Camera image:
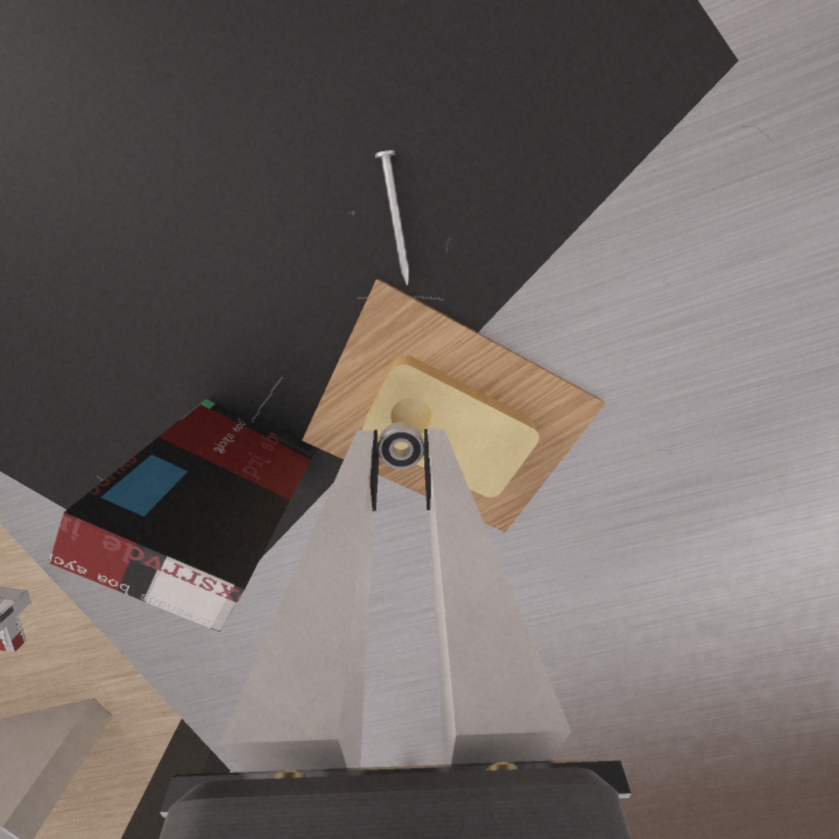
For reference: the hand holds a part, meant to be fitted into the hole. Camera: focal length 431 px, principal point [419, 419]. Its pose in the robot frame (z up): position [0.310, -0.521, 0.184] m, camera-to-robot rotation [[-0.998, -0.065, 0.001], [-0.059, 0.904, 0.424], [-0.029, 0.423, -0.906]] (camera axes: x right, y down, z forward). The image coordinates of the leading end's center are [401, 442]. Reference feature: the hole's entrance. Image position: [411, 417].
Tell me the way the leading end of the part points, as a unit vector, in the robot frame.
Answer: [0.06, 0.02, -1.00]
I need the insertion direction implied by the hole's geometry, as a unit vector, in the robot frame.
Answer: [0.00, 0.00, -1.00]
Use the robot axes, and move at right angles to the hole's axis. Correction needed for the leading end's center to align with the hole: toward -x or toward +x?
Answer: -x
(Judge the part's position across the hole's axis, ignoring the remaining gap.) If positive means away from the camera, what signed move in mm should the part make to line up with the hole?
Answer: -3 mm
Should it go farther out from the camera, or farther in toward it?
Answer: Farther in toward the camera, 3 mm.
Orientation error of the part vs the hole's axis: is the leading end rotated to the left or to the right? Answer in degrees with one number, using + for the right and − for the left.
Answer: -3
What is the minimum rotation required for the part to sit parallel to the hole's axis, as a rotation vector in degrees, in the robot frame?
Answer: [-1, 3, 0]
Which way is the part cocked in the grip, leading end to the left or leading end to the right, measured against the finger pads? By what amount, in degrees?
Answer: 0 degrees
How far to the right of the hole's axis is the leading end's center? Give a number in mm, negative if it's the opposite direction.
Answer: -3
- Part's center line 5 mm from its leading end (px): [401, 448]
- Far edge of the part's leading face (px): [399, 461]
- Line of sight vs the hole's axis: 25 degrees
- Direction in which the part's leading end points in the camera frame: [-0.03, -0.40, 0.91]
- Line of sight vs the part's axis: 27 degrees
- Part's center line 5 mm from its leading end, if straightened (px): [400, 448]
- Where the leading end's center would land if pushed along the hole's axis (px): [404, 422]
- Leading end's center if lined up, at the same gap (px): [409, 436]
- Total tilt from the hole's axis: 4 degrees
